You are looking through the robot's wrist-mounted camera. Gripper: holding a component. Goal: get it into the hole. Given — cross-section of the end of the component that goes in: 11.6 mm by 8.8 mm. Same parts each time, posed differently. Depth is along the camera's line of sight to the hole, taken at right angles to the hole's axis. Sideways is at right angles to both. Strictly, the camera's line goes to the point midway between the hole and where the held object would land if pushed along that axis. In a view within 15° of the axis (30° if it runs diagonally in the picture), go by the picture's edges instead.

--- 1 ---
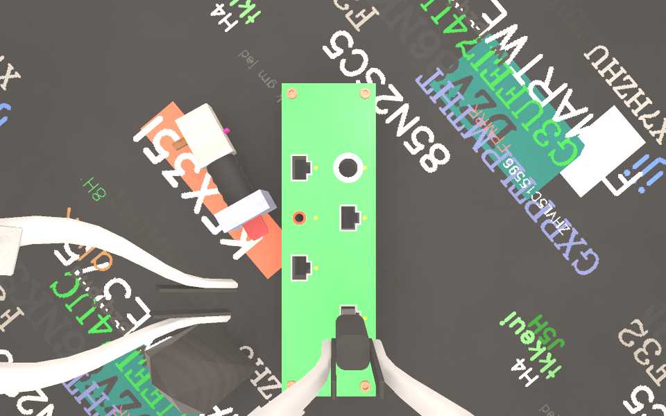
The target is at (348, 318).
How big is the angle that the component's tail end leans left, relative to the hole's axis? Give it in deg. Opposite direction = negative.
0

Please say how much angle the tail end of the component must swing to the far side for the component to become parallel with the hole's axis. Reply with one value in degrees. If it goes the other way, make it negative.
0
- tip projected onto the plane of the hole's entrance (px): (348, 318)

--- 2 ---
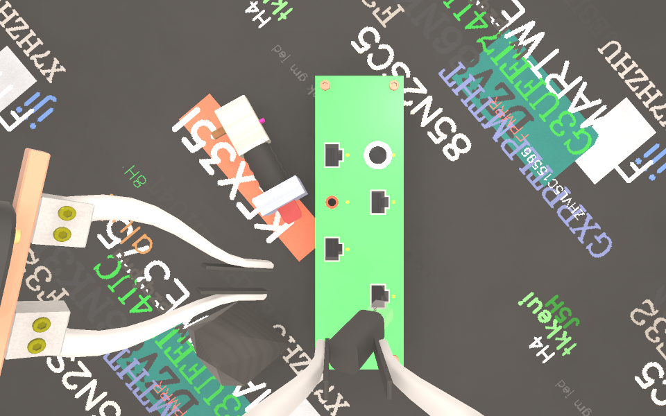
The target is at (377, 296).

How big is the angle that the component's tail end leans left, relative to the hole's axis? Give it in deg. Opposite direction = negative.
29

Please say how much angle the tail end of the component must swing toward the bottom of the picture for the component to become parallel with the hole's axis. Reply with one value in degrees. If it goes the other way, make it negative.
-10
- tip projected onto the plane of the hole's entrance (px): (377, 301)

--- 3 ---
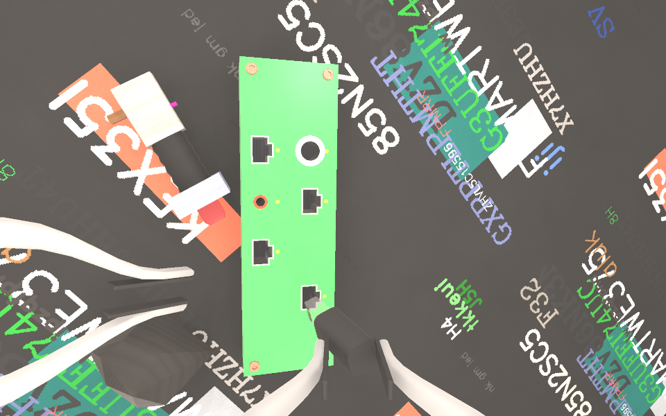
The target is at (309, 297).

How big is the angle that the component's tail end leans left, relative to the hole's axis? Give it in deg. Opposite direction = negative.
-10

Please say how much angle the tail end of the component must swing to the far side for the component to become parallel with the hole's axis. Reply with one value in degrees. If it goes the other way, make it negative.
-14
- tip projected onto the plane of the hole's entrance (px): (306, 296)

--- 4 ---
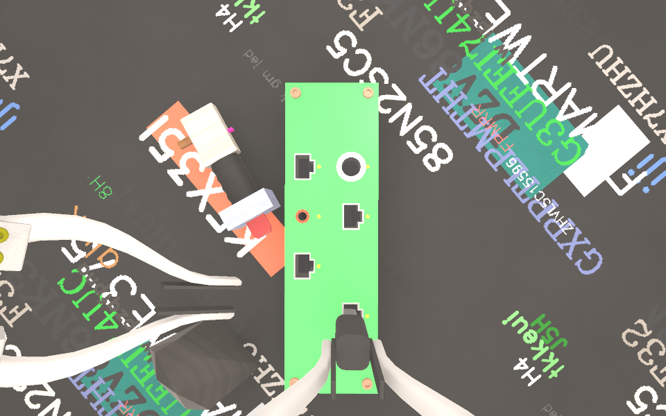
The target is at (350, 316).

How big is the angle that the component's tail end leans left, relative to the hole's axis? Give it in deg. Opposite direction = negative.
-1
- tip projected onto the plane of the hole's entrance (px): (348, 317)

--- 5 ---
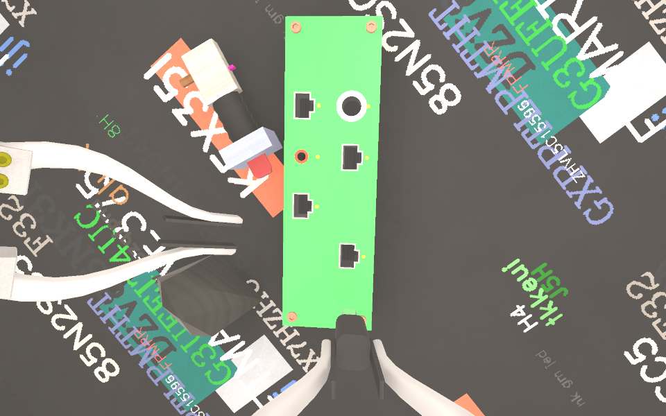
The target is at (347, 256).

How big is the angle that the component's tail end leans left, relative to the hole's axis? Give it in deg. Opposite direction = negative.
-4

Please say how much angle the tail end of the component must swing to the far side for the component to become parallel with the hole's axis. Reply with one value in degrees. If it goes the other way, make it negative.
7
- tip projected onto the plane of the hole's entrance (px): (349, 311)

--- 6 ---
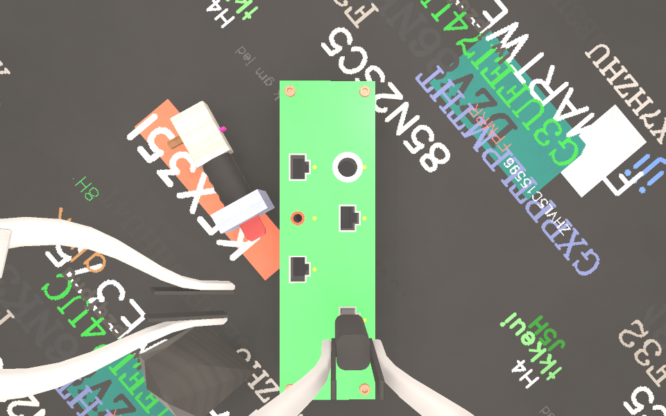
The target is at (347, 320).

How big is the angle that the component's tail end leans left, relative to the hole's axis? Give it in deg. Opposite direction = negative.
0

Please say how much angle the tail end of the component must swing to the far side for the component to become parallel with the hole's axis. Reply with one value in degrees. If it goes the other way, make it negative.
0
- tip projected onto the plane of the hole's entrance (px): (347, 320)

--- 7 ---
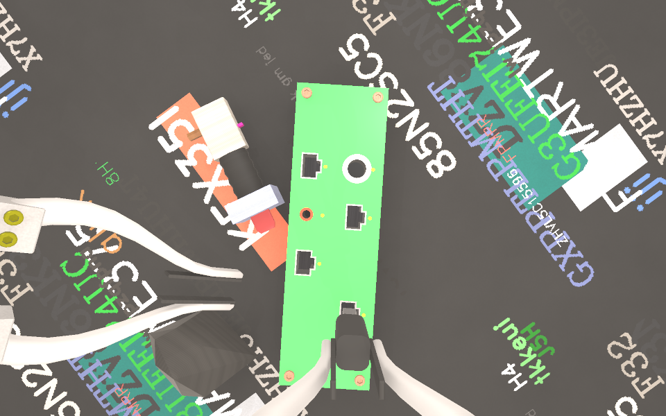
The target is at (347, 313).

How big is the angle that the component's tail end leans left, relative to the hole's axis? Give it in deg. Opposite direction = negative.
0

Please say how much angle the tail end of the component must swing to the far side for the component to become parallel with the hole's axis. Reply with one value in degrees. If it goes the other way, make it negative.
0
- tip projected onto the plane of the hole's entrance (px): (347, 313)

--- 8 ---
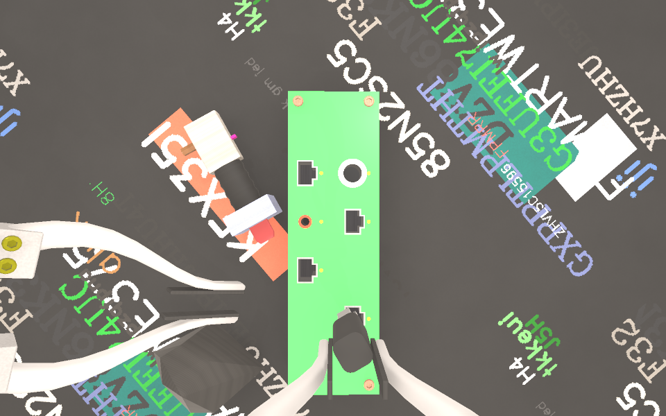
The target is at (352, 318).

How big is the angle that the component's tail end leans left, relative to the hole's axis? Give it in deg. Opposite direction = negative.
1

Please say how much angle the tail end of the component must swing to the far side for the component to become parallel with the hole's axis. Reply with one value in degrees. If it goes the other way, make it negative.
0
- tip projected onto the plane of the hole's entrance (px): (347, 314)
